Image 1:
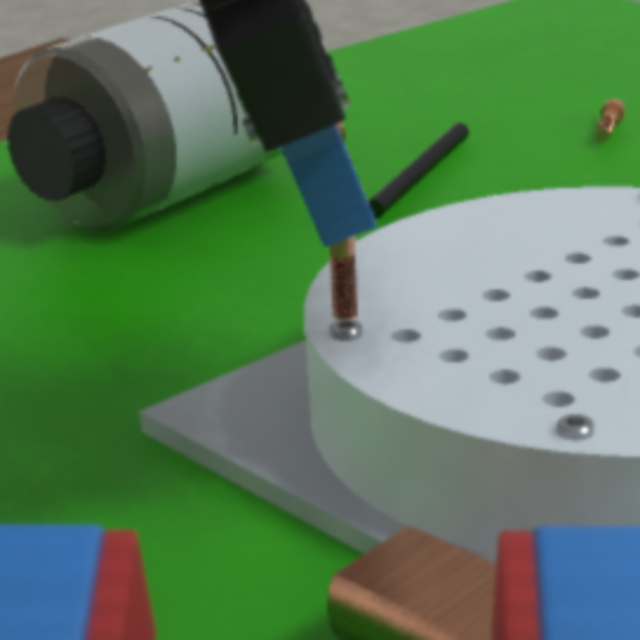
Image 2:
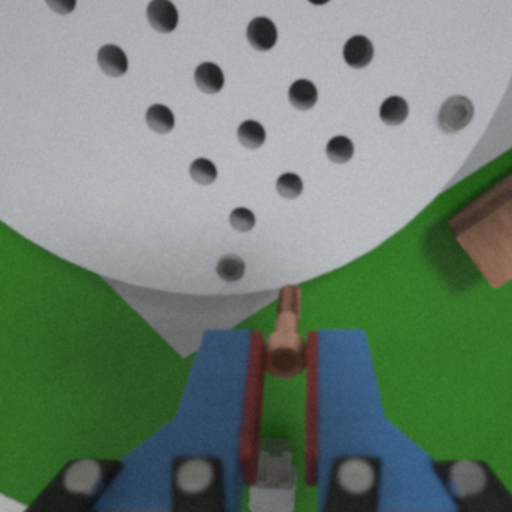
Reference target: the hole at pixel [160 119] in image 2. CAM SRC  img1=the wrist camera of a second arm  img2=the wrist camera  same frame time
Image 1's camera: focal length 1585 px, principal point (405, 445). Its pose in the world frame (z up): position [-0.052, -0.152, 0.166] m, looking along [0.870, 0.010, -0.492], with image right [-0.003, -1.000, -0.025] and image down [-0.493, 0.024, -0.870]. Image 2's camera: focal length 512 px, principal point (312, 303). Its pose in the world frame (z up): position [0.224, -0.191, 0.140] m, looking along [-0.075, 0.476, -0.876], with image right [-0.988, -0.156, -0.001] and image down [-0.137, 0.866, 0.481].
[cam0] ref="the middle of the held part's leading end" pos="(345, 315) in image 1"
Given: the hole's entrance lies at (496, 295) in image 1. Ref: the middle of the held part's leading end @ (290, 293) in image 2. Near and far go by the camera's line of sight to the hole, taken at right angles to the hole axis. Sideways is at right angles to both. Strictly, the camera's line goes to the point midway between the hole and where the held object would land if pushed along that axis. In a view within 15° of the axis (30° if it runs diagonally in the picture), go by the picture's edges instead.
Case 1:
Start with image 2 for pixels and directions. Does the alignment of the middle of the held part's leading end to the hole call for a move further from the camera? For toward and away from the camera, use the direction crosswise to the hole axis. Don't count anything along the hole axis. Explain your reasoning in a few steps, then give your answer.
Image 2: tip at (290, 293), hole at (160, 119)
Image 1: tip at (345, 315), hole at (496, 295)
Let g be the gap along the axis, d the offset away from image 2's camera, and s the offset to the right in image 2
s ≈ 39.6 mm
In image 2 it looks -2.6 mm out along the axis: 0.31 g + 0.79 d - 0.52 s = -2.6
In image 1 it looks -3.7 mm out along the axis: 0.91 g + 0.11 d - 0.39 s = -3.7
Solving: g = 10.7 mm, d = 18.6 mm
=> no
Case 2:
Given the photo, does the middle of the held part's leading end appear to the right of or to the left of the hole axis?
right
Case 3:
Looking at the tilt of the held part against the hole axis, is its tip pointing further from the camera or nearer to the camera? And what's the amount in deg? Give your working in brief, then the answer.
If it were straight, the held part would be seen about 28° from end-on
It's seen about 28° from end-on
Its back end leans 28 - 28 = 0°
=> 0 degrees
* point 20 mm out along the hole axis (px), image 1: (496, 205)
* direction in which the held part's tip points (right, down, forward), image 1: [0.03, 0.87, 0.49]
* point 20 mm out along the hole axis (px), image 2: (129, 138)
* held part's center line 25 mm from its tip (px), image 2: (284, 358)
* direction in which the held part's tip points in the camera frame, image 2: [0.00, -0.48, 0.88]
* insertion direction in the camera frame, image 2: [0.00, -0.48, 0.88]
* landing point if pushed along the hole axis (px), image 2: (292, 272)
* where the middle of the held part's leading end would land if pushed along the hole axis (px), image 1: (347, 366)
